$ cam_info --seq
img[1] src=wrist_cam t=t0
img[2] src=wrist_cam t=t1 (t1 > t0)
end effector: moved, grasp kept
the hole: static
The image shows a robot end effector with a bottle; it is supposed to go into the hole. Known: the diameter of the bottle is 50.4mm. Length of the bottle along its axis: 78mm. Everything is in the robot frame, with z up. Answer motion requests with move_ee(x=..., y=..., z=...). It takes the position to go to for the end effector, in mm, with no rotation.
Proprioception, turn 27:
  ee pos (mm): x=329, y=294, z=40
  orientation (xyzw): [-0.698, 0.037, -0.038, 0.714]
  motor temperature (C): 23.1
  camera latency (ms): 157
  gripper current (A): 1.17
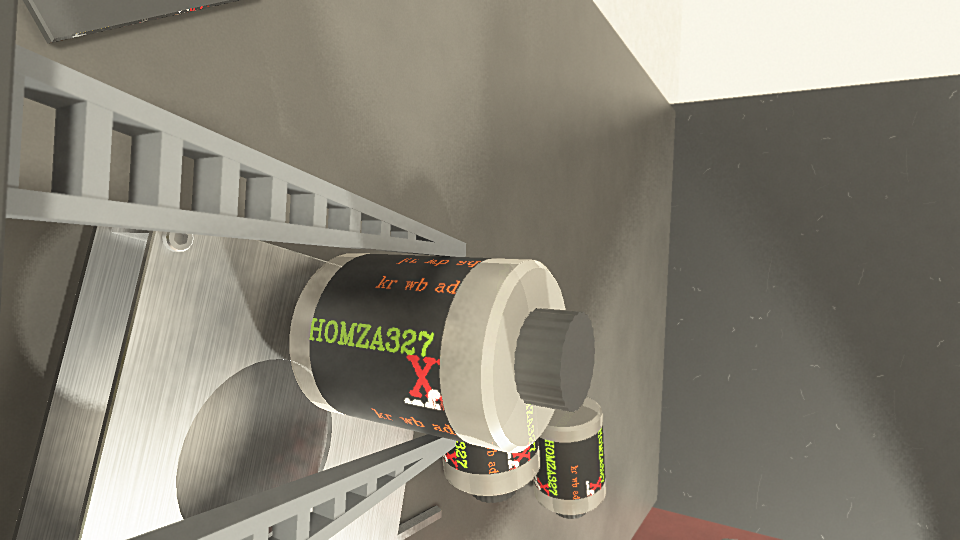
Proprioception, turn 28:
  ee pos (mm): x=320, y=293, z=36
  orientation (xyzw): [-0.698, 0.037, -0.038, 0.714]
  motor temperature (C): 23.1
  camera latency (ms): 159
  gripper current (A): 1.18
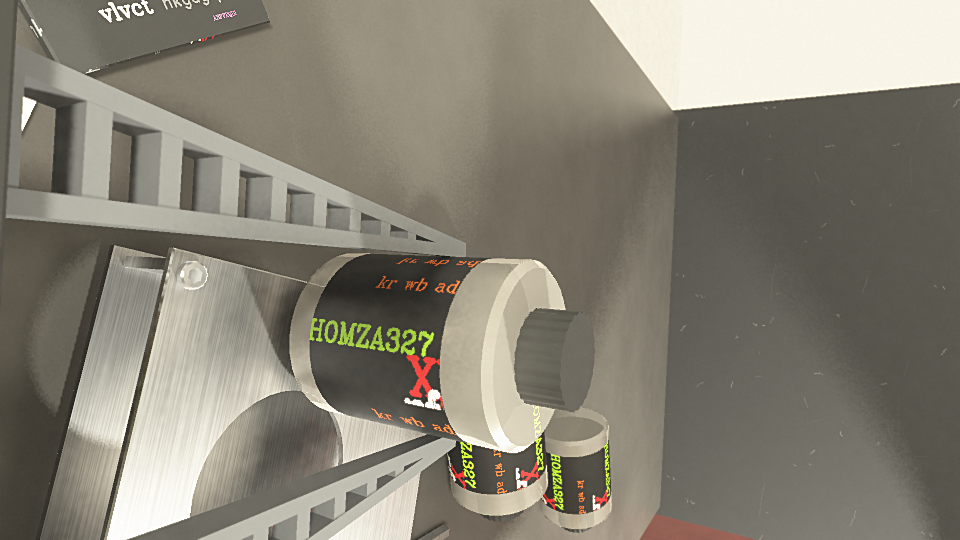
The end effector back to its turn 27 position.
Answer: move_ee(x=329, y=294, z=40)

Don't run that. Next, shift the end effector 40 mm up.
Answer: move_ee(x=320, y=293, z=76)
